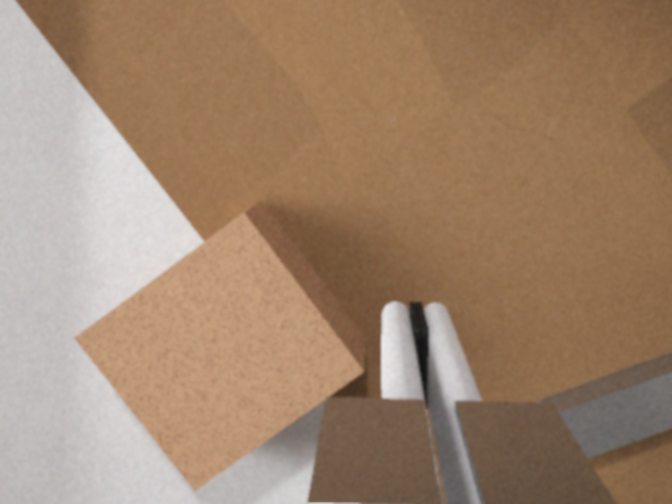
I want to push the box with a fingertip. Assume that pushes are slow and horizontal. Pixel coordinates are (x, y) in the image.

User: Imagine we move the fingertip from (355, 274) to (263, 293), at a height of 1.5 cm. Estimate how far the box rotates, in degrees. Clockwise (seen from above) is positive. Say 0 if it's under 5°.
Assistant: -10
